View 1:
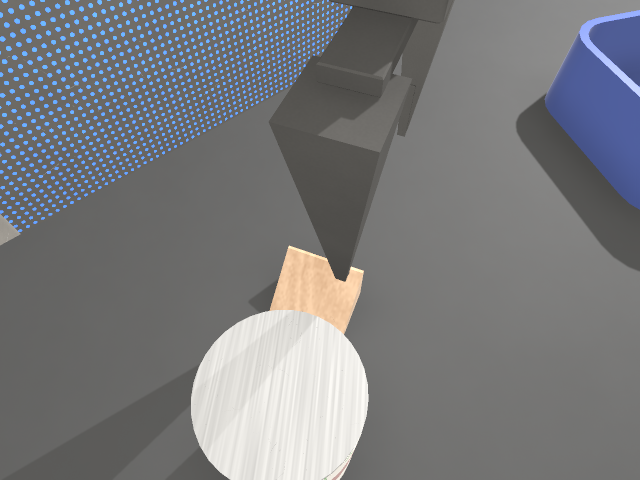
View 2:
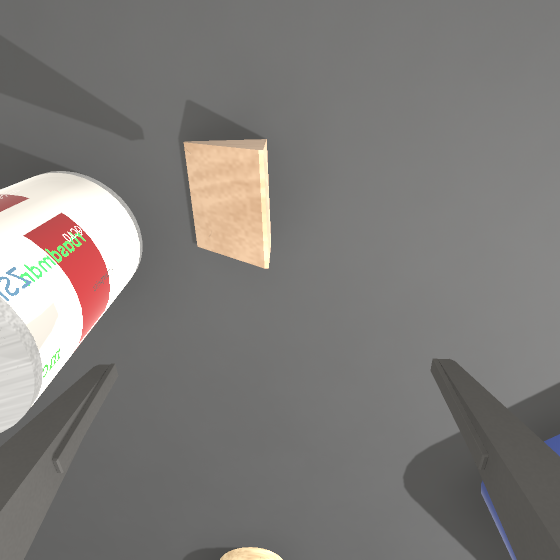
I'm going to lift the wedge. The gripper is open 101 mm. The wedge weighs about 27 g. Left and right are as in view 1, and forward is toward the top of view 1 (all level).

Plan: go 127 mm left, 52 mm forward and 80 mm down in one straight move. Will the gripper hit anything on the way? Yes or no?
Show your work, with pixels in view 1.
Path of the gripper's tip: (375, 196) to (194, 210)
Height above the table: 110 mm to 29 mm
Nothing is in the way.
Answer: No
